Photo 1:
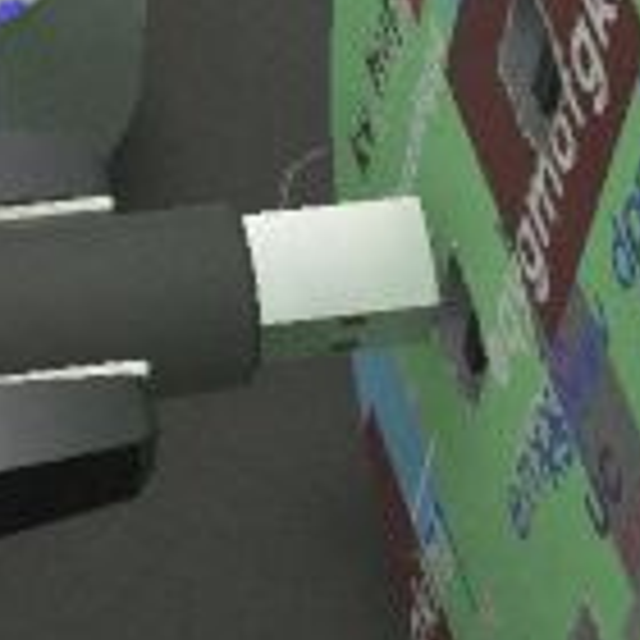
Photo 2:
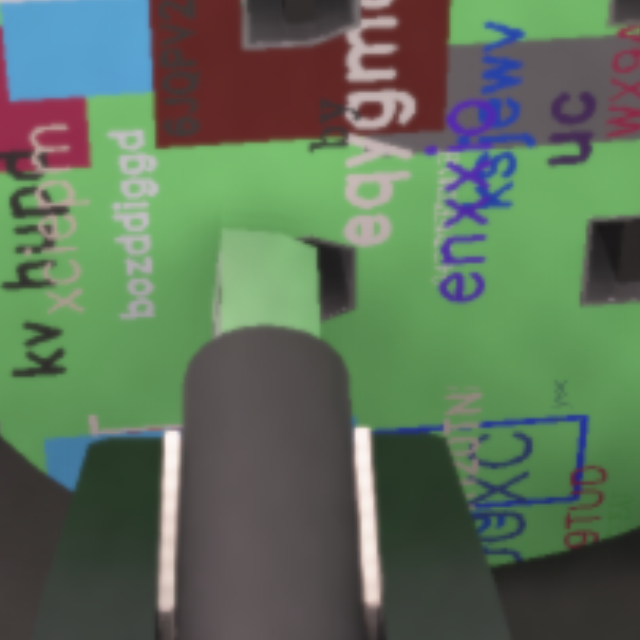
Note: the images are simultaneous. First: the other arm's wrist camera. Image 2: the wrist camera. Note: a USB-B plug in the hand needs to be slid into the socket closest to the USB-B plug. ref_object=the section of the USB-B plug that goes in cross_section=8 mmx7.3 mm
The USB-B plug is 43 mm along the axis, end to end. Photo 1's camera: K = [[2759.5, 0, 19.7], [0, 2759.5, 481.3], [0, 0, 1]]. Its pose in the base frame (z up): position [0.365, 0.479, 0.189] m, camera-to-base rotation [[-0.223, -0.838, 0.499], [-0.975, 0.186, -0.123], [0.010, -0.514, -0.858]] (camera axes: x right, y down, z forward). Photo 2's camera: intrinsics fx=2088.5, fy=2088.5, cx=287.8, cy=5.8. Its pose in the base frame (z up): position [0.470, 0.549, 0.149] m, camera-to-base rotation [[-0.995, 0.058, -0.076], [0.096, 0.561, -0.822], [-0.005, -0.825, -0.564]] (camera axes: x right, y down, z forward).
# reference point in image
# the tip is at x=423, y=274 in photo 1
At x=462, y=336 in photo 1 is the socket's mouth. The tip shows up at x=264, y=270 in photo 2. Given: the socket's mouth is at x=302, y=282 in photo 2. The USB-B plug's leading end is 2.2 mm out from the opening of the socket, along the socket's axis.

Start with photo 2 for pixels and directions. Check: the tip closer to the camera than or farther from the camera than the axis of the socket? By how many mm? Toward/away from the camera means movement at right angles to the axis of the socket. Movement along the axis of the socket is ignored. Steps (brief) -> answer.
Photo 2: tip at x=264, y=270, socket at x=302, y=282
Photo 1: tip at x=423, y=274, socket at x=462, y=336
Let g be the gap along the axis, d the offset away from photo 2's camera, and s the offset to the right in photo 2
s ≈ -2.8 mm
In photo 2 it looks -1.3 mm out along the axis: 0.67 g + 0.74 d + 0.01 s = -1.3
In photo 1 it looks 1.7 mm out along the axis: 0.96 g + 0.23 d - 0.17 s = 1.7
Solving: g = 2.2 mm, d = -3.7 mm
Answer: closer, 3.7 mm

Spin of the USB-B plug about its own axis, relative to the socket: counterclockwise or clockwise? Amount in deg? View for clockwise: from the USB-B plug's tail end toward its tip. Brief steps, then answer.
Across its tip, its midline runs from x=217, y=266 to x=311, y=273
Matched to the socket, that would run from x=216, y=270 to x=312, y=269
So it's rolled about 7° clockwise
Answer: clockwise, 7 degrees

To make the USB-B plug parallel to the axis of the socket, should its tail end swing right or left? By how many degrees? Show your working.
Tip at x=264, y=270
30 mm back along its center line: x=269, y=578
If it were straight, that would be at x=304, y=577
The difference has a component of 35.1 px left
At about 15.45 px/mm, that's 35.1 / 15.45 = 2.3 mm
Its tail end leans asin(2.3 / 30) = 4° that way, so its tip points right
Answer: right, 4 degrees
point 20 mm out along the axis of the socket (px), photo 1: x=169, y=391
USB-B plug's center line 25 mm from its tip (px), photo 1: x=45, y=318
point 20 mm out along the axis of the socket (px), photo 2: x=330, y=471
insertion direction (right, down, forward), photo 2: [-0.10, -0.56, 0.82]
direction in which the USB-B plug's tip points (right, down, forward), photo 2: [-0.02, -0.56, 0.83]
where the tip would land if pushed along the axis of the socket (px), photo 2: x=262, y=250
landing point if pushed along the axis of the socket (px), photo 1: x=455, y=268

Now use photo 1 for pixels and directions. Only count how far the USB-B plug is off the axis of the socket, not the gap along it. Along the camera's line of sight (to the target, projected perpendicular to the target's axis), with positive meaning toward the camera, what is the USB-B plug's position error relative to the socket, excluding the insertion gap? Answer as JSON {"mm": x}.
{"mm": 1.3}

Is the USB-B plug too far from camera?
No
